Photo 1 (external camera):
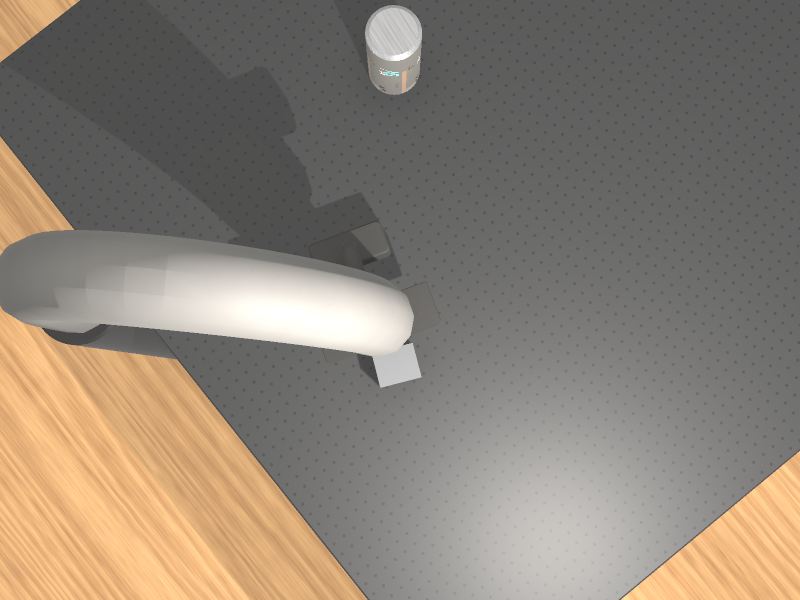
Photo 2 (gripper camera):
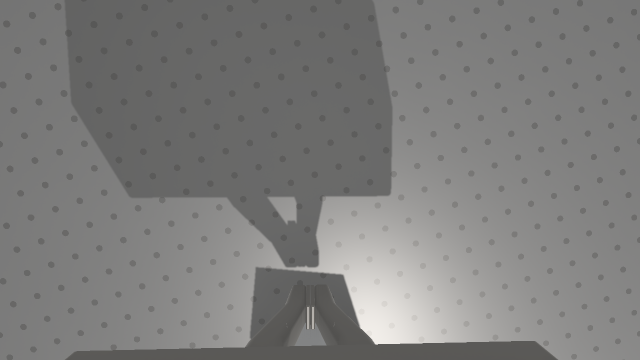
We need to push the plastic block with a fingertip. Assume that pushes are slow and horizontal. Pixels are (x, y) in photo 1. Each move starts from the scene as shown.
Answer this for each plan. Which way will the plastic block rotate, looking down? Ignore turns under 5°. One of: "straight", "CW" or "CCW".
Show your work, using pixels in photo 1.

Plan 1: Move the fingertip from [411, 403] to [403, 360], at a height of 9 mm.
Center of mass: [396, 365]
Looking along the push, its line passes 8 mm right of the center of mass.
Pushing on the right turns it counterclockwise.
Answer: CCW

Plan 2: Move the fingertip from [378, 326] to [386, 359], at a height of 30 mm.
Center of mass: [396, 365]
Looking along the push, its line passes 8 mm right of the center of mass.
Pushing on the right turns it counterclockwise.
Answer: CCW

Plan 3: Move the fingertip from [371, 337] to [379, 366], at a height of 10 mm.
Center of mass: [396, 365]
Looking along the push, its line passes 17 mm right of the center of mass.
Pushing on the right turns it counterclockwise.
Answer: CCW
